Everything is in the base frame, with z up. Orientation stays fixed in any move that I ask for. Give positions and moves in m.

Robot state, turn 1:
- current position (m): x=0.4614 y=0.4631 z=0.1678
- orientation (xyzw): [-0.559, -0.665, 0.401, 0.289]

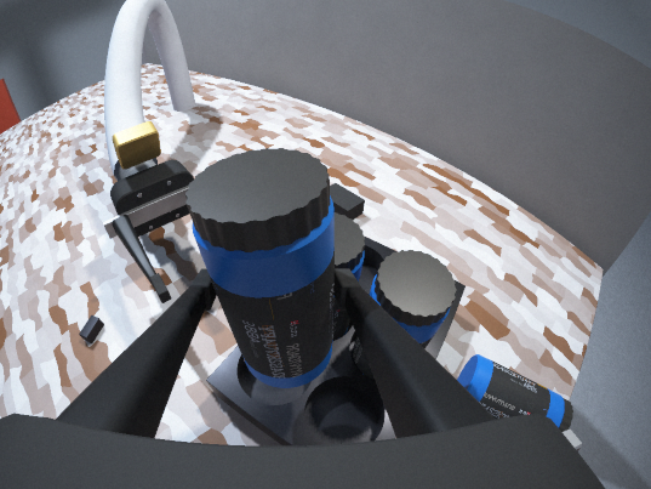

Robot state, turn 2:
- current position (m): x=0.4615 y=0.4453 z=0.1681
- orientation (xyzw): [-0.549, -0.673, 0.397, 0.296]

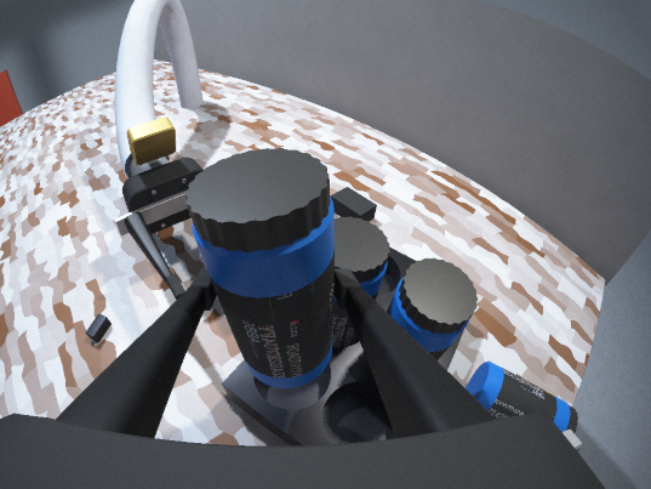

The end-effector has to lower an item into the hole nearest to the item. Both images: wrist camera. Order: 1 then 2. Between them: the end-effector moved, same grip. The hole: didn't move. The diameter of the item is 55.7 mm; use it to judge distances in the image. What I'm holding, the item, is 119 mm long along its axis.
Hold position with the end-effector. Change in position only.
x=0.0000 y=0.0000 z=0.0000
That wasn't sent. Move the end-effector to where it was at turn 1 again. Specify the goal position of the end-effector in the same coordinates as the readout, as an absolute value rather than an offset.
x=0.4614 y=0.4631 z=0.1678
